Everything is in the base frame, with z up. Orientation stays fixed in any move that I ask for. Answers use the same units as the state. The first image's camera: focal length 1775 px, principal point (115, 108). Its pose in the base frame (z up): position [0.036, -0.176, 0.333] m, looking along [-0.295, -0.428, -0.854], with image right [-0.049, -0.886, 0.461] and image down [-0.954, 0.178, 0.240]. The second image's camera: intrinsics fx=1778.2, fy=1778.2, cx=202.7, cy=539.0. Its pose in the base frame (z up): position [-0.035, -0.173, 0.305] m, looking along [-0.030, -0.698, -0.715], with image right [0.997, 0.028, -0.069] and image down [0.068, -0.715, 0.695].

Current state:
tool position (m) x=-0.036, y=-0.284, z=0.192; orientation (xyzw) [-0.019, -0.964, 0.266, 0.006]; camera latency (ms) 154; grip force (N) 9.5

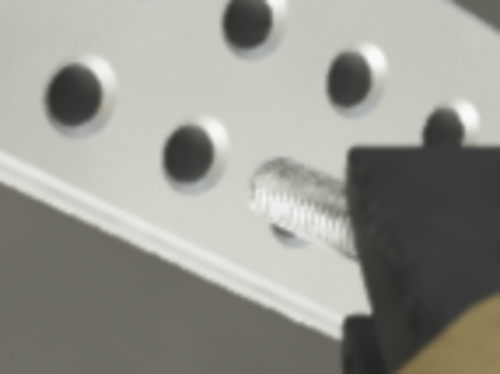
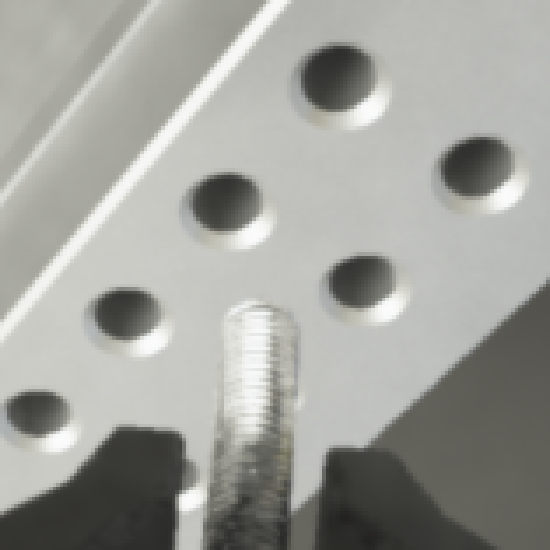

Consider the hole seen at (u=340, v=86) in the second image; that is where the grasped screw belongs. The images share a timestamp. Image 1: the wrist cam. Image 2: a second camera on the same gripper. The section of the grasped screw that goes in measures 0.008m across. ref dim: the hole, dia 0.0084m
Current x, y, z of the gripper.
x=-0.036, y=-0.284, z=0.192

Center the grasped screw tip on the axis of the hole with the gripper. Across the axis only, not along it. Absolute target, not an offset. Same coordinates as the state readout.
x=-0.027, y=-0.274, z=0.192
